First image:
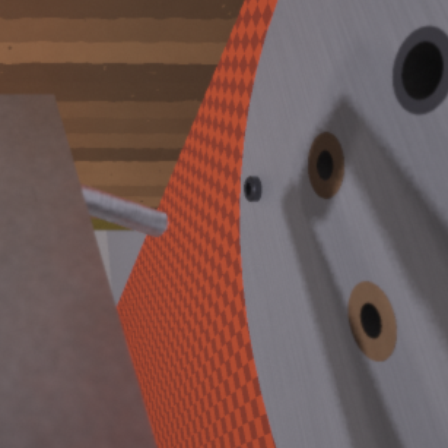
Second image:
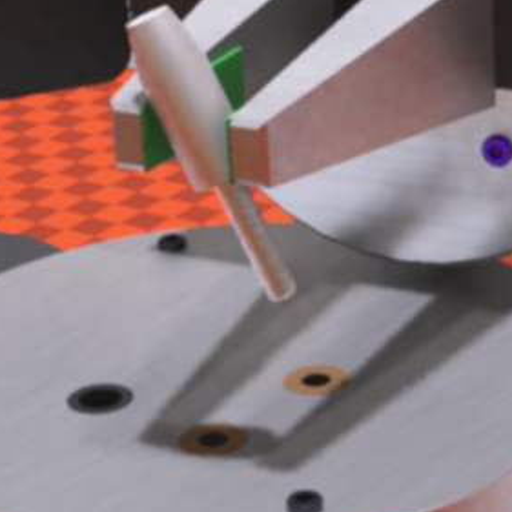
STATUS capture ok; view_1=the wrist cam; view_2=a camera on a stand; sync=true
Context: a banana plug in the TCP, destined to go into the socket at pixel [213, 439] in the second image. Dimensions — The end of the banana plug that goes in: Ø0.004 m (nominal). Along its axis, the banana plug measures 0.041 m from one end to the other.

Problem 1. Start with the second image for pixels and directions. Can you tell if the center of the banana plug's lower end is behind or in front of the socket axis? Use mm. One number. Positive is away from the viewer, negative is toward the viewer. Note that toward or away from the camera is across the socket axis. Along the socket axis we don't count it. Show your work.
The second image: tip at (285, 295), socket at (213, 439)
The first image: tip at (162, 225), socket at (325, 165)
Let g be the gap along the axis, d the offset away from the second image's camera, and s the offset to the right in the second image
s ≈ 10.7 mm
In the second image it looks 17.7 mm out along the axis: 0.89 g + 0.45 d - 0.01 s = 17.7
In the first image it looks 21.7 mm out along the axis: 0.88 g - 0.46 d + 0.15 s = 21.7
Solving: g = 21.4 mm, d = -2.7 mm
Final answer: -2.7
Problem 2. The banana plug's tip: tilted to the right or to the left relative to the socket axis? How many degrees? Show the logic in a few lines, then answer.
Tip at (285, 295)
30 mm back along its center line: (185, 93)
If it were straight, that would be at (272, 79)
The difference has a component of 88.4 px to the left
At about 7.74 px/mm, that's 88.4 / 7.74 = 11.4 mm
Its back end leans asin(11.4 / 30) = 22° that way, so its tip points to the right
Final answer: 22 degrees right
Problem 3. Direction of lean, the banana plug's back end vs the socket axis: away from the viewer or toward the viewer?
away
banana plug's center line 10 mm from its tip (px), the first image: (105, 206)
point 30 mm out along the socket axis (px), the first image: (112, 164)
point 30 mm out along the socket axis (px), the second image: (199, 232)
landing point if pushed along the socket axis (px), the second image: (293, 443)
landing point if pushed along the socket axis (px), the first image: (303, 226)
